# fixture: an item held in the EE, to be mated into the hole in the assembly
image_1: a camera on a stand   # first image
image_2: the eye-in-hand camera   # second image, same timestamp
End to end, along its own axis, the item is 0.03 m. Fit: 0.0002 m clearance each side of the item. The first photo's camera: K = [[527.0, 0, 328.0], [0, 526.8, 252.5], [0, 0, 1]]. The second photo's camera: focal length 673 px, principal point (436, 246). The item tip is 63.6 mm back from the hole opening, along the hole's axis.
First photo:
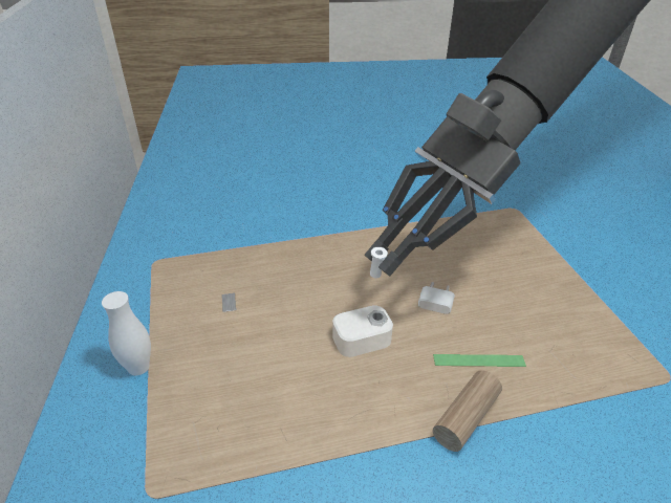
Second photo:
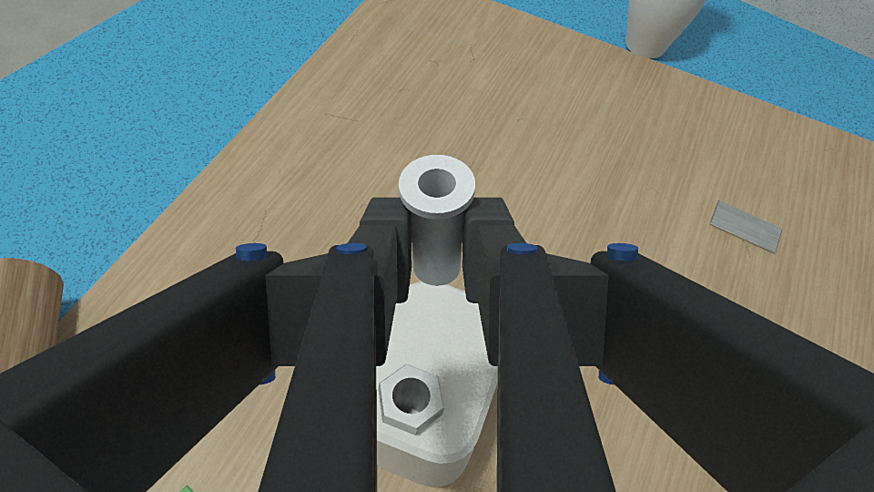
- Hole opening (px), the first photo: (377, 316)
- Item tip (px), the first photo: (375, 274)
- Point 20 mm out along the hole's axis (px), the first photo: (378, 303)
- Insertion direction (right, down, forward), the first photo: [0.00, 0.78, 0.63]
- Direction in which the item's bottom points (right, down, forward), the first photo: [-0.06, 0.72, 0.69]
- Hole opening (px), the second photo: (411, 395)
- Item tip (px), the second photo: (436, 265)
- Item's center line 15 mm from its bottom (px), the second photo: (436, 227)
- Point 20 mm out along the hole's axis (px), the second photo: (416, 367)
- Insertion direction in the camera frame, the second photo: [-0.10, 0.57, 0.81]
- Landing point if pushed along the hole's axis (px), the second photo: (417, 376)
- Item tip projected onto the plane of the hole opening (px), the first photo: (372, 318)
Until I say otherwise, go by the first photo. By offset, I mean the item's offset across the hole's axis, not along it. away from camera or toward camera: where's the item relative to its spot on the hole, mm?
toward camera, 3.5 mm
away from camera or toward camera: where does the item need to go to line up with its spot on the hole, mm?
away from camera, 3.5 mm
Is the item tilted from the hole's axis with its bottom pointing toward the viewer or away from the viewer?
Away
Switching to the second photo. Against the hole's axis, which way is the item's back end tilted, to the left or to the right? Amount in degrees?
6° left
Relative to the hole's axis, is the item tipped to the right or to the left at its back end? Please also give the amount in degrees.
6° left
